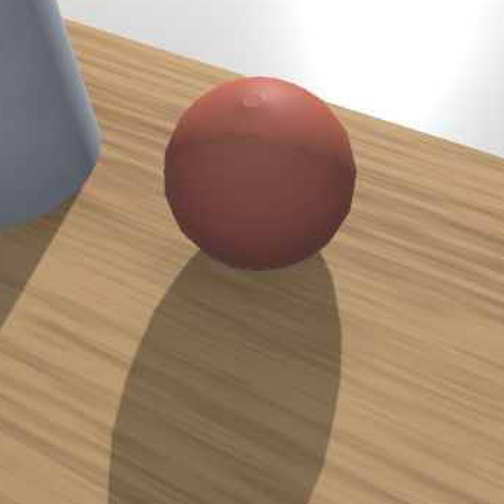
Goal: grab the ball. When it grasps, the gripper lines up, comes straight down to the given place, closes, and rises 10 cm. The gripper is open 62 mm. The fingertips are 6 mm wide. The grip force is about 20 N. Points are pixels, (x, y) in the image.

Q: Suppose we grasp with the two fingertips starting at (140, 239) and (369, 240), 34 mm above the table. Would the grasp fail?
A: Yes.
